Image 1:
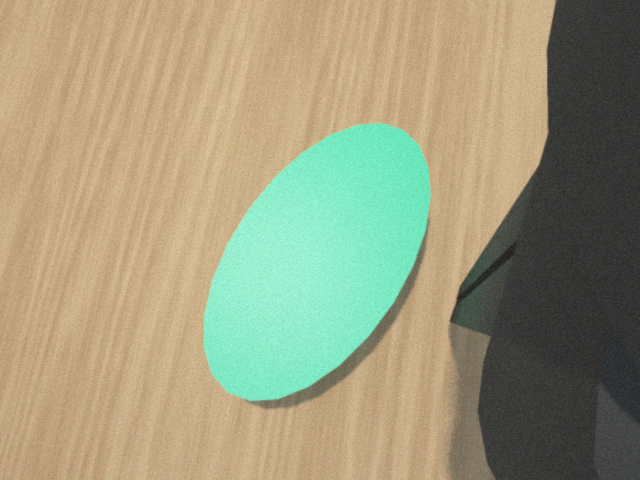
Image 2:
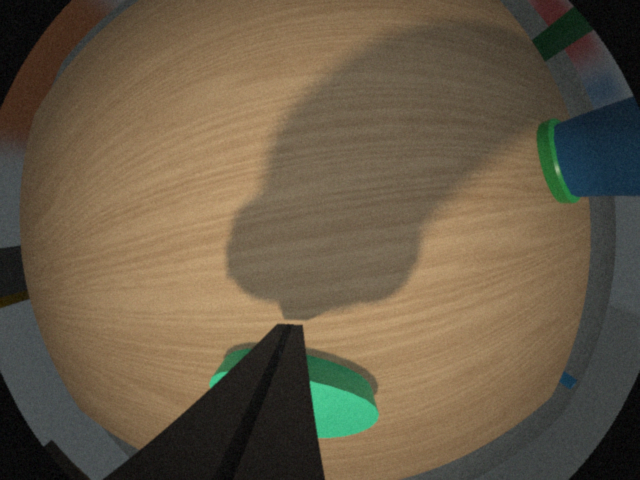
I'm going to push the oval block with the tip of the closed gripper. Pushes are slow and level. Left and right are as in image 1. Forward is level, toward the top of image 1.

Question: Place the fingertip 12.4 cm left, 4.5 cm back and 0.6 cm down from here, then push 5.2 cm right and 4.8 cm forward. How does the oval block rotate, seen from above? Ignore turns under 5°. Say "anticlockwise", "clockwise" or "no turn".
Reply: no turn
